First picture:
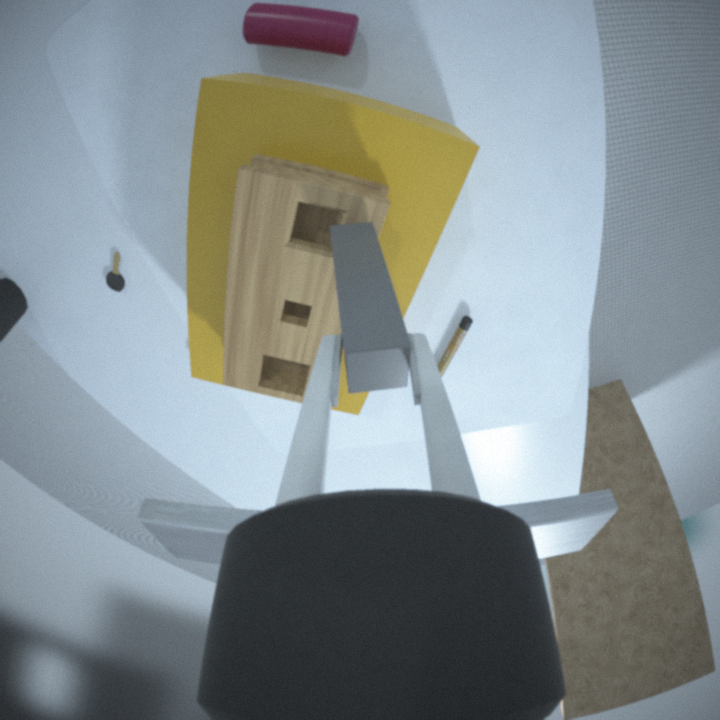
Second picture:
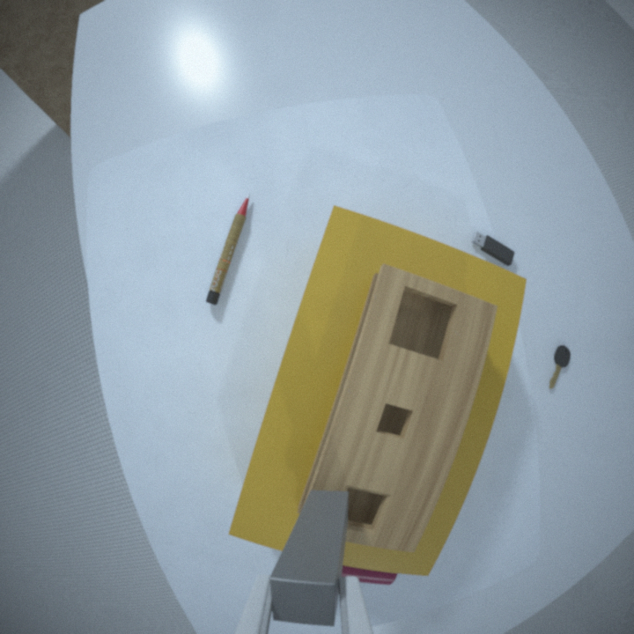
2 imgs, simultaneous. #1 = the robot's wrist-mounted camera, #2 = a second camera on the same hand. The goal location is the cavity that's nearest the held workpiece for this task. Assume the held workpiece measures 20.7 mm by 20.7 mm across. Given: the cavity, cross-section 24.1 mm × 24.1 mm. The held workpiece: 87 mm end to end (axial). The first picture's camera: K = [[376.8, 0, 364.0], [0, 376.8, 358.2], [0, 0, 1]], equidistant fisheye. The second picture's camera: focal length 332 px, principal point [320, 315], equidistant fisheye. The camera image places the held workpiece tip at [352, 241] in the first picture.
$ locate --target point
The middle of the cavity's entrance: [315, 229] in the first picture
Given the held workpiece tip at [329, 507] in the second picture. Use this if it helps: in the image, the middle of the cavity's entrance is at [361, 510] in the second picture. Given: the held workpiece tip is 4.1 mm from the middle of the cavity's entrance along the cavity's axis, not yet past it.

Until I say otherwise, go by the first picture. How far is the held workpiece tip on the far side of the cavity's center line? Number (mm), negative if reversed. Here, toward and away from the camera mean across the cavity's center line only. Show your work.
The first picture: leading end at [352, 241], cavity at [315, 229]
The second picture: leading end at [329, 507], cavity at [361, 510]
Let g be the gap along the axis, d the offset away from the first picture's camera, and s the offset to the right in the first picture
s ≈ 19.6 mm
In the first picture it looks -0.2 mm out along the axis: 0.44 g + 0.89 d - 0.1 s = -0.2
In the second picture it looks -7.6 mm out along the axis: 0.49 g - 0.73 d - 0.48 s = -7.6
Solving: g = 3.8 mm, d = 0.1 mm
Answer: 0.1
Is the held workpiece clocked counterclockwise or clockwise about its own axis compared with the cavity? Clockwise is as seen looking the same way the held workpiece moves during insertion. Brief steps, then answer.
Across its leading end, its midline runs from [332, 243] to [371, 239]
Matched to the cavity, that would run from [332, 237] to [370, 245]
So it's rolled about 18° counterclockwise
Answer: counterclockwise
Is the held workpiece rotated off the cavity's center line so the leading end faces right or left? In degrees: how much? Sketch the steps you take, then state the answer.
Leading end at [352, 241]
50 mm back along its center line: [364, 302]
If it were straight, that would be at [344, 297]
The difference has a component of 20.8 px right
At about 2.53 px/mm, that's 20.8 / 2.53 = 8.2 mm
Its tail end leans asin(8.2 / 50) = 9° that way, so its leading end points left
Answer: 9° left
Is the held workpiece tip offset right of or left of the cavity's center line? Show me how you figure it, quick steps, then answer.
Leading end at [352, 241], cavity at [315, 229]
Gap along the axis ≈ 4.1 mm
Pushed straight in, it lands at [352, 237]
Its miss has a component of 38.6 px right
Scale that way ≈ 1.97 px/mm
Offset = 38.6 / 1.97 = 19.6 mm
Answer: right
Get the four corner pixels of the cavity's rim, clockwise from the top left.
[296, 202], [344, 214], [332, 254], [288, 243]
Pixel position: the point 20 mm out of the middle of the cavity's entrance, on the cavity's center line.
[308, 246]
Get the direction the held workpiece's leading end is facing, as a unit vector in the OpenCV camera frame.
[-0.12, -0.72, 0.68]
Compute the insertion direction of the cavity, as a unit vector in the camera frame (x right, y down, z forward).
[0.03, -0.69, 0.72]
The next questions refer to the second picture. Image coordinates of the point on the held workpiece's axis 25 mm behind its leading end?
[324, 526]
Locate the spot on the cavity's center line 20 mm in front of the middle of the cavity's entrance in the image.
[367, 527]
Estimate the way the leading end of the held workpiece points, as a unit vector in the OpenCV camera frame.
[0.12, 0.16, 0.98]
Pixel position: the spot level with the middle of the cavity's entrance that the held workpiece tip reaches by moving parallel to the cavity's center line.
[328, 503]
